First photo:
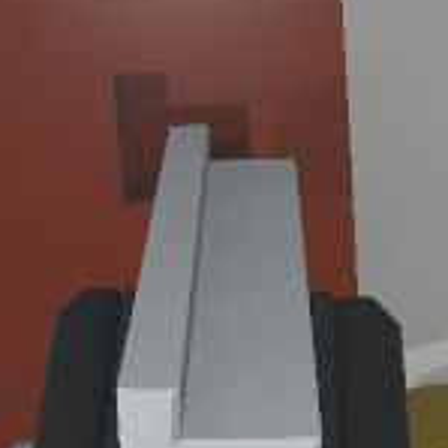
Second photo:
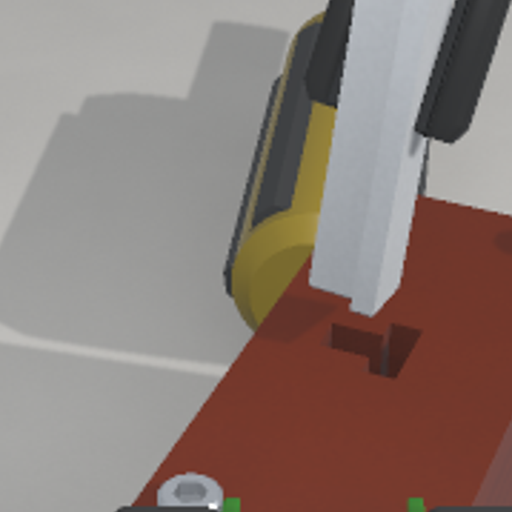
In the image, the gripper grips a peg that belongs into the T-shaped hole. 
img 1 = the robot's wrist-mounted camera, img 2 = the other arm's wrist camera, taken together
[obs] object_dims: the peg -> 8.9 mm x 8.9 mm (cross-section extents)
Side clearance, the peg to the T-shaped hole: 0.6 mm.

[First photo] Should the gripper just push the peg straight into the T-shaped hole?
Not yet. Tilt the peg's tail end 3 degrees right and 9 degrees up in the image, pivoting on its tip. Roll it 2 degrees counterclockwise, as seen from its tail end. Move the peg 4 mm left and 3 mm up in the image. Then slide it straight in.
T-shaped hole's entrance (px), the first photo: (184,135)
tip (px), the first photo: (233,179)
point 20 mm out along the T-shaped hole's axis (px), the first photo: (184,192)
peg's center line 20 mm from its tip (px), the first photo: (228,300)
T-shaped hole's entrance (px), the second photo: (367,344)
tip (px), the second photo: (349,292)
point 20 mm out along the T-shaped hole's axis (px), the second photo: (376,193)
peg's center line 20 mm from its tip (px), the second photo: (377,131)
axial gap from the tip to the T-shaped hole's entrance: 4 mm
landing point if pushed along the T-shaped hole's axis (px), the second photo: (347,324)
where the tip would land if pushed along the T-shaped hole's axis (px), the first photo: (231,168)
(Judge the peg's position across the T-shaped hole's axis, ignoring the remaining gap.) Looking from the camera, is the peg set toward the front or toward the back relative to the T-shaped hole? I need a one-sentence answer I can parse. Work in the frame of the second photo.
It is set toward the back.
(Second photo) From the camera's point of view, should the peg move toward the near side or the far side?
Toward the near side.
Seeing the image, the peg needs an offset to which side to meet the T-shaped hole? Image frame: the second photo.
The right
